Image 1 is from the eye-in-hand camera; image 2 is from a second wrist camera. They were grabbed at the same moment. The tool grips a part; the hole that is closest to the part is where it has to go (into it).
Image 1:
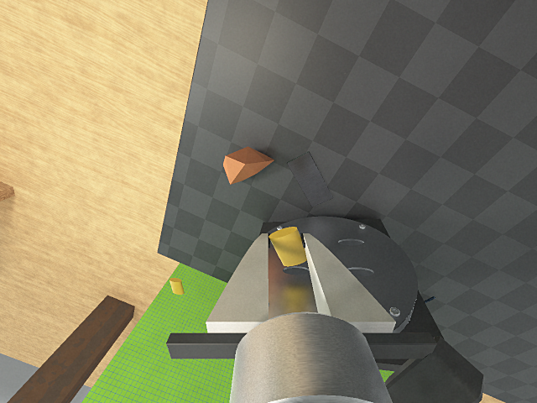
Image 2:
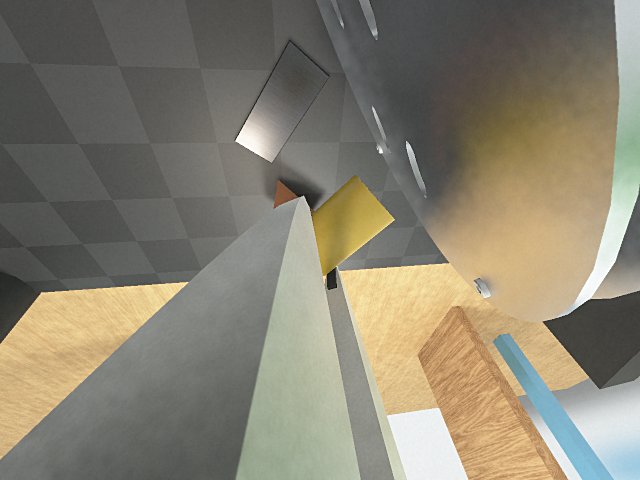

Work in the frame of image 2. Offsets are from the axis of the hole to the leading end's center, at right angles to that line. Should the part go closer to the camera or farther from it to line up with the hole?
Farther

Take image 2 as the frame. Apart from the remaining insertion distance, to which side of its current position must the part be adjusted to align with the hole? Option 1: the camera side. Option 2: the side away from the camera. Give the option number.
2

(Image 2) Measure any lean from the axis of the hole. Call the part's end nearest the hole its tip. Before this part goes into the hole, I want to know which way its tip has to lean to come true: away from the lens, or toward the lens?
Away from the lens

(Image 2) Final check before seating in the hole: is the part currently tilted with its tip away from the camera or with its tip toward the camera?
It is tilted with its tip 2° toward the camera.

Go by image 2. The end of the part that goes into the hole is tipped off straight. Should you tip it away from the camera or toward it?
away

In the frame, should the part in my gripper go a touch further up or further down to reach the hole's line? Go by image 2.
up

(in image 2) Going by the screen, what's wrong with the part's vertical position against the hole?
It's low

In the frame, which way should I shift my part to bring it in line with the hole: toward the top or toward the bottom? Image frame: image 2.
top

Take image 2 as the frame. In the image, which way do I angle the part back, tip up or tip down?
Tip down

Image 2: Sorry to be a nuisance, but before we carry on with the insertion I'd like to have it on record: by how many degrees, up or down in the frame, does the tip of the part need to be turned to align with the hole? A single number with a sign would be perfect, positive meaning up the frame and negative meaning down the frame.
-14°

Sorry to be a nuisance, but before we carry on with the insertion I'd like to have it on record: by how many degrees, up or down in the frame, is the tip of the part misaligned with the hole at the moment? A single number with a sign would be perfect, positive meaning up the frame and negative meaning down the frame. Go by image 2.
+14°
